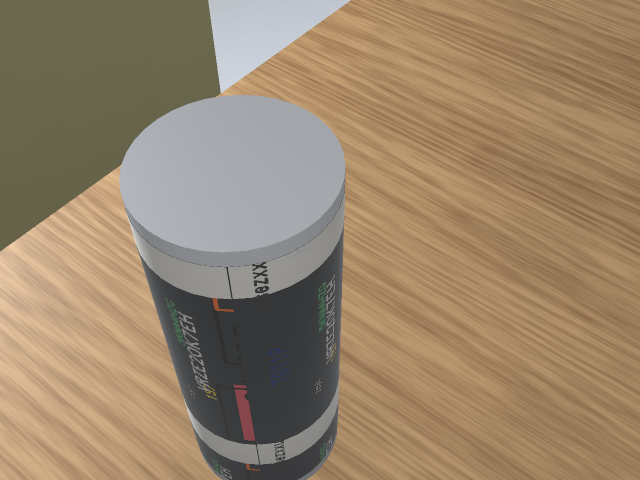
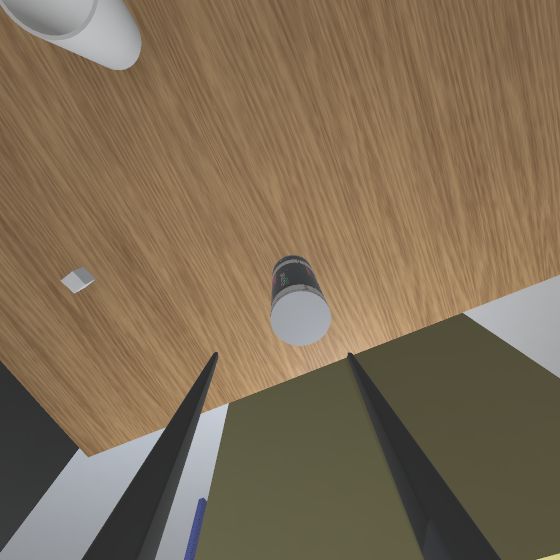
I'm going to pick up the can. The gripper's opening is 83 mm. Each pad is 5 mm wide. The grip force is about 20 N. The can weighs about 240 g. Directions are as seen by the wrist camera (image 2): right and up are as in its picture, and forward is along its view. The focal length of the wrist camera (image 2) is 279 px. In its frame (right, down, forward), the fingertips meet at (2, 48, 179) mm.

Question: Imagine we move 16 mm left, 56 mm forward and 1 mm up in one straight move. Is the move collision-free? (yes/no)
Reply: yes
